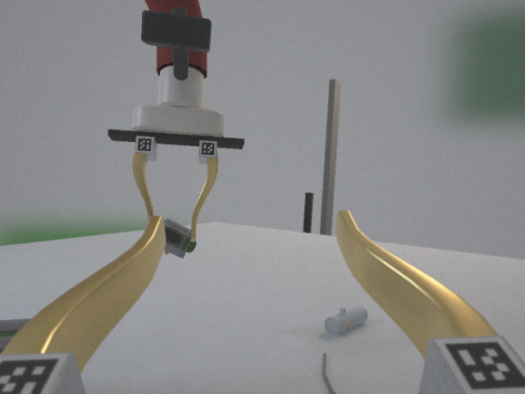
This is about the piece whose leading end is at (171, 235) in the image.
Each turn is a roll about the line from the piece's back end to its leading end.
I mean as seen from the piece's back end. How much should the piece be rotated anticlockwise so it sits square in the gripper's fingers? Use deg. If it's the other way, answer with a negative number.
-24
